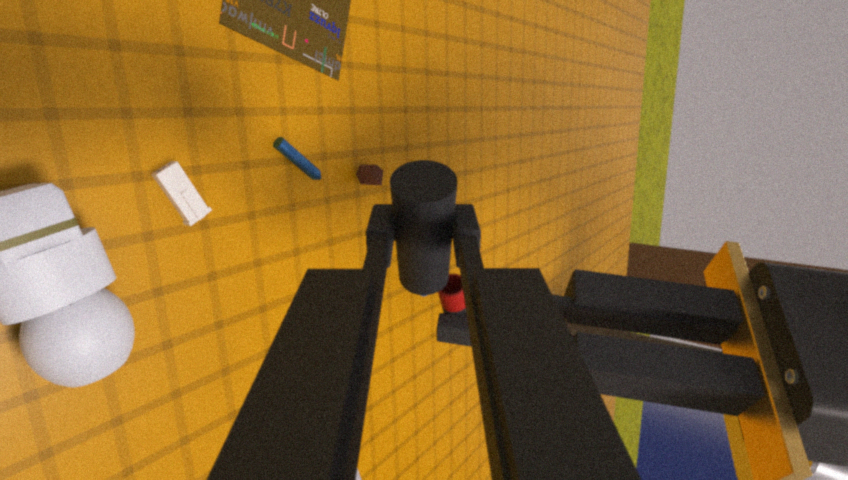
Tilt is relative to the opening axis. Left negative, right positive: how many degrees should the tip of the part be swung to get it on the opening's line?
10.7°

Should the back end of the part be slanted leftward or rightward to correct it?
It should be slanted leftward.

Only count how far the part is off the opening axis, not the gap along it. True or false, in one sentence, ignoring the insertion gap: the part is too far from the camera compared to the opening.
False, it is not too far from the camera.

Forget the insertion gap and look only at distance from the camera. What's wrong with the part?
Too close to the camera.

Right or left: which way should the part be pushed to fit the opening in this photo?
It should be pushed to the right.

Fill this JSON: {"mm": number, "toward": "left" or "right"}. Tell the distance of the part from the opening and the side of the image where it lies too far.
{"mm": 10.6, "toward": "left"}
